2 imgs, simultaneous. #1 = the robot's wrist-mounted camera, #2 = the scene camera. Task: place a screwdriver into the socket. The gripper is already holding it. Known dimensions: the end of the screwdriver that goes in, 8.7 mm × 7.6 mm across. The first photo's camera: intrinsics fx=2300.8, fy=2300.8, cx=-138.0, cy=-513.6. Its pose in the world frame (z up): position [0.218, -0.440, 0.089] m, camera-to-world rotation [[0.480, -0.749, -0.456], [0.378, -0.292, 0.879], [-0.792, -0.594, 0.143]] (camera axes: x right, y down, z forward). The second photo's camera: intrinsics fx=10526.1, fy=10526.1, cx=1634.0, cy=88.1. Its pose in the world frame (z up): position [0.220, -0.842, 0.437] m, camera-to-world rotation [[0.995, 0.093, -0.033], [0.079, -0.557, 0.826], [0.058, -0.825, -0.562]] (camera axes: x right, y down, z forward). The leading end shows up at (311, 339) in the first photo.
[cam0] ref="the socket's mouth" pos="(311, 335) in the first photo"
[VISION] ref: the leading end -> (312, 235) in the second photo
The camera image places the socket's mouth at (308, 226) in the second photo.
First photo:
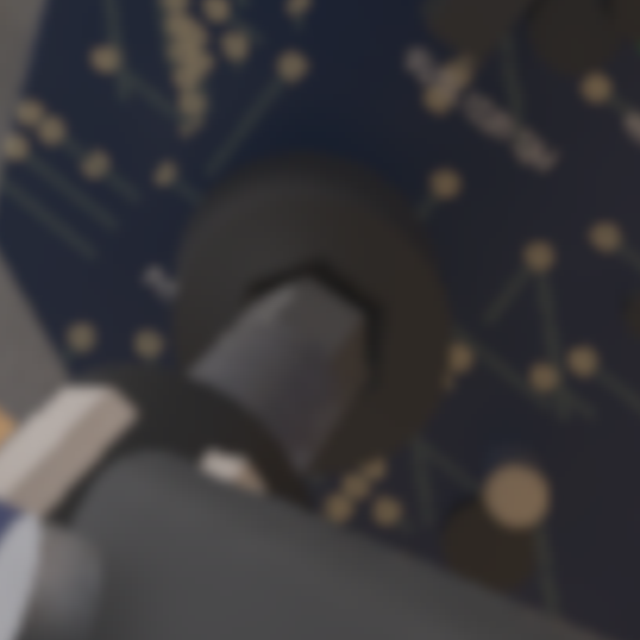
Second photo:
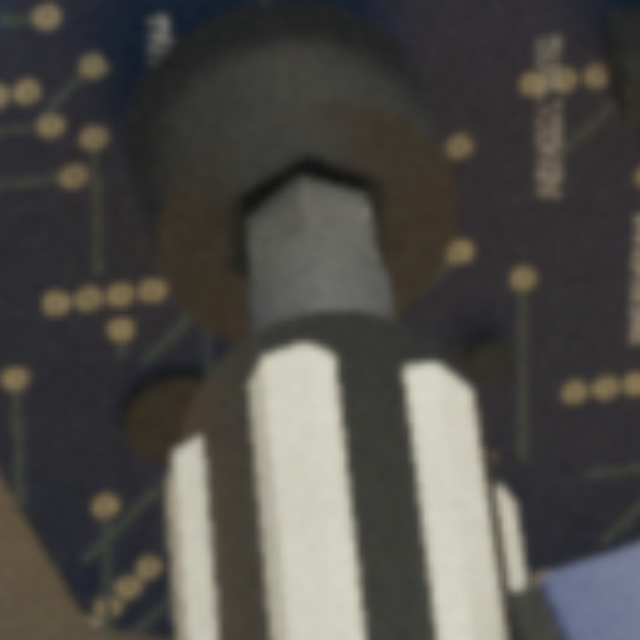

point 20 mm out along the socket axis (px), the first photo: (317, 452)
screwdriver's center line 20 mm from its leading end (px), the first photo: (230, 443)
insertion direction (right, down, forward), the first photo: [0.17, 0.01, 0.99]
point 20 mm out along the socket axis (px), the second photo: (372, 409)
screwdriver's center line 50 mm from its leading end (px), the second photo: (347, 561)
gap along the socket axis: 1 mm
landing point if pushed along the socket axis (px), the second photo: (309, 226)
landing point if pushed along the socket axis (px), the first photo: (311, 334)
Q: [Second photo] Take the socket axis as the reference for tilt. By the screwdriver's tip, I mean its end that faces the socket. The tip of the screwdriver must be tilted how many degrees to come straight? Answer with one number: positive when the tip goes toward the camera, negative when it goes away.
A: +15°
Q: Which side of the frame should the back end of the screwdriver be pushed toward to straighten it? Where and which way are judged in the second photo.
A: Right
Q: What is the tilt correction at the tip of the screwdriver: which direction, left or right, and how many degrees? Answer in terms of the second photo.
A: Left, 5°
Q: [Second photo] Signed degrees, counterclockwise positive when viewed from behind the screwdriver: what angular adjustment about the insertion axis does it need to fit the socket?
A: -10
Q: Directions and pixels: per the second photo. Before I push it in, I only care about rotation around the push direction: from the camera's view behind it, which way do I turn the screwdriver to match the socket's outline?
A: Clockwise
